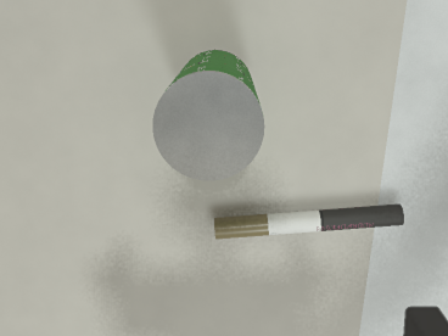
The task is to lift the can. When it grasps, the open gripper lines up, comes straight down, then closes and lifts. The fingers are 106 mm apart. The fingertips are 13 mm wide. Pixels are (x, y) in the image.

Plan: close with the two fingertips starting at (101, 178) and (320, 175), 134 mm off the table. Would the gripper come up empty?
Yes.
